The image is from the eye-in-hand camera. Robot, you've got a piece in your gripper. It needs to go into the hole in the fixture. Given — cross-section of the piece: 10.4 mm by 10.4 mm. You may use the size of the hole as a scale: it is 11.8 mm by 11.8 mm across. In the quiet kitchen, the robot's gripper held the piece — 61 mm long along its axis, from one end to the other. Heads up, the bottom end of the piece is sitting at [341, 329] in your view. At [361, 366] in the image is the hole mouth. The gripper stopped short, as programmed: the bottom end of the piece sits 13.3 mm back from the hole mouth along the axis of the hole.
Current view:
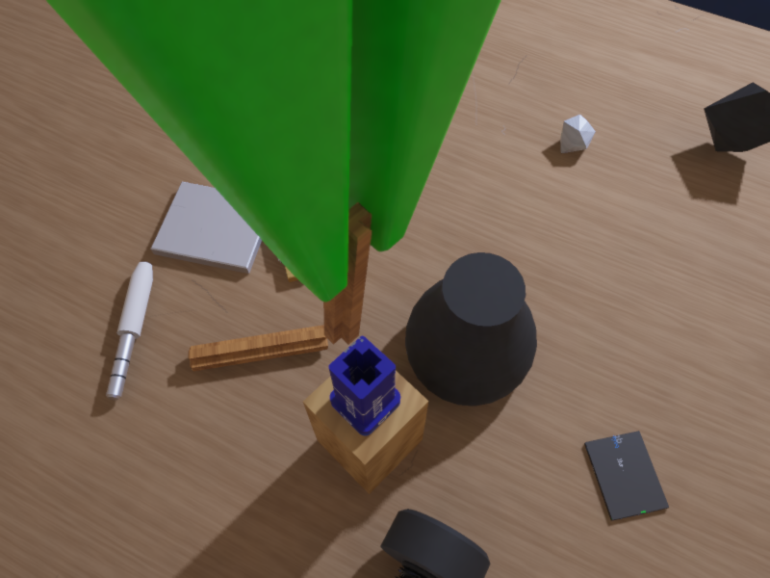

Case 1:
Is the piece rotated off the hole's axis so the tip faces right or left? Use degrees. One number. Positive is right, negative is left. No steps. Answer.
-5
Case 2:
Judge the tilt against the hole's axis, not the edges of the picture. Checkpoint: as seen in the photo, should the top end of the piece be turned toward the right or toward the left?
left
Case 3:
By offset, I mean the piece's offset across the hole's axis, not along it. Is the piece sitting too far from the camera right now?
Yes
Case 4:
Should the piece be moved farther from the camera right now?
No
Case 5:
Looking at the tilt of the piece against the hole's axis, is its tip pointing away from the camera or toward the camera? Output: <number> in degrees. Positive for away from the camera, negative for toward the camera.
+2
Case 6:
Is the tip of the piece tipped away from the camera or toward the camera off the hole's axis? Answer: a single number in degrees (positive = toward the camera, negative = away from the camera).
-2
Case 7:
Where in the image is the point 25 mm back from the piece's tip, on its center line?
[343, 292]
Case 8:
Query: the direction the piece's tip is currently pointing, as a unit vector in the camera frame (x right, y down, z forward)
[-0.08, 0.44, 0.89]
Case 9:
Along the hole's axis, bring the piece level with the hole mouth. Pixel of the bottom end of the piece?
[344, 346]
